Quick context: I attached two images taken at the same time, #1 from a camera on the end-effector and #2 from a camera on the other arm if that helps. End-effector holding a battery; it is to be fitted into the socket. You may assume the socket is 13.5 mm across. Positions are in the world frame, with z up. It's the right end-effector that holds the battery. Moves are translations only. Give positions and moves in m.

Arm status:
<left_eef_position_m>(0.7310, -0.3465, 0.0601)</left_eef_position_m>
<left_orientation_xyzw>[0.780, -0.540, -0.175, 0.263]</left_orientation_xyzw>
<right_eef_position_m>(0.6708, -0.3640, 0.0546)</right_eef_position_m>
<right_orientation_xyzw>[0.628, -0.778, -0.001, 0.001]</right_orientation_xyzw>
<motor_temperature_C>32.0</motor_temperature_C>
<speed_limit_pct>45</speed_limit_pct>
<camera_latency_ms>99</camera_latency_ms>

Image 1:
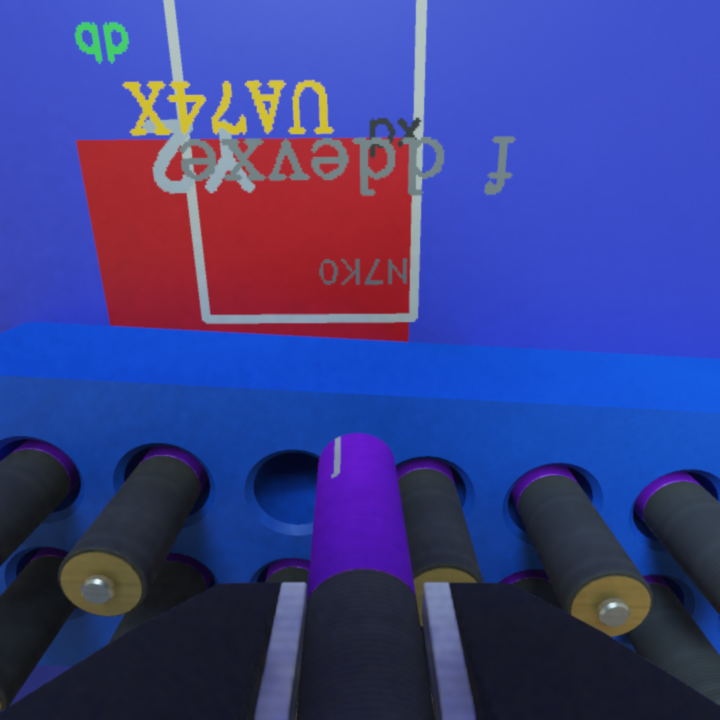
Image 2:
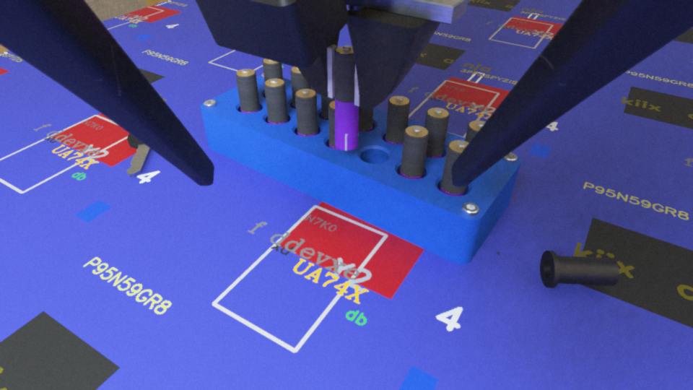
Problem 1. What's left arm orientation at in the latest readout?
[0.780, -0.540, -0.175, 0.263]
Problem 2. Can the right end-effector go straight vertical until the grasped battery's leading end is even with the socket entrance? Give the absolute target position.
(0.6708, -0.3640, 0.0481)
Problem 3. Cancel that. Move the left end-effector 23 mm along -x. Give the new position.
(0.7080, -0.3465, 0.0601)
